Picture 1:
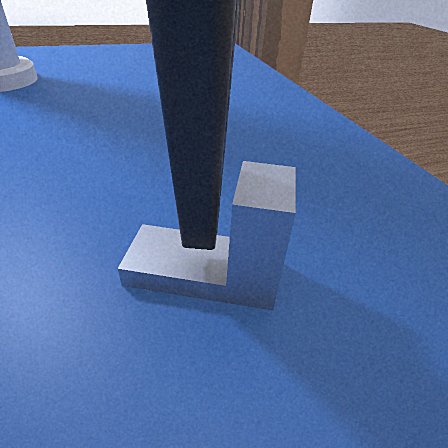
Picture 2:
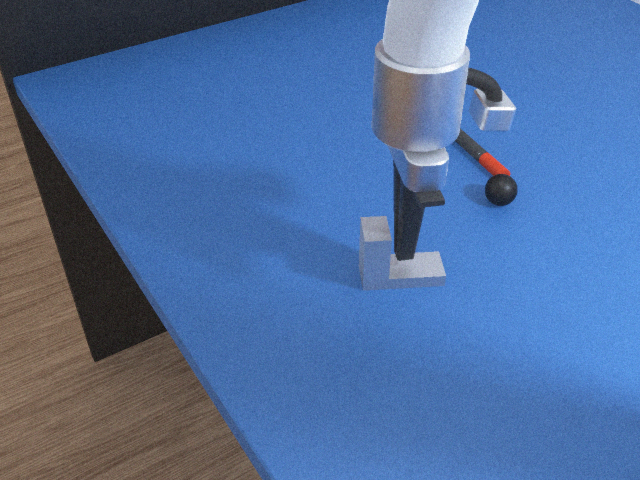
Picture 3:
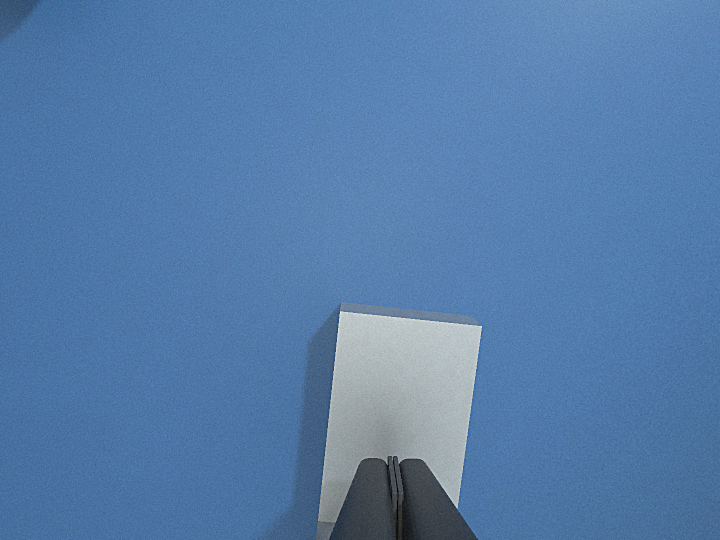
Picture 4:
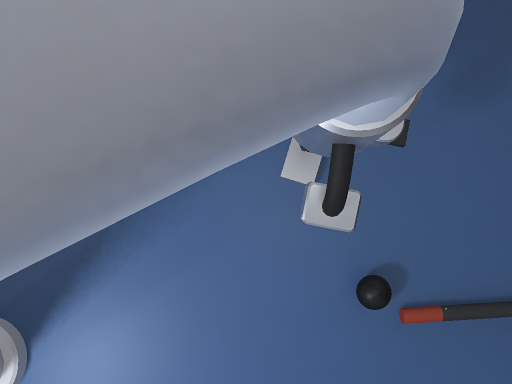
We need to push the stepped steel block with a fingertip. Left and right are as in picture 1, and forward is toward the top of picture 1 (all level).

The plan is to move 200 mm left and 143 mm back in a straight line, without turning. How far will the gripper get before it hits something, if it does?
About 147 mm
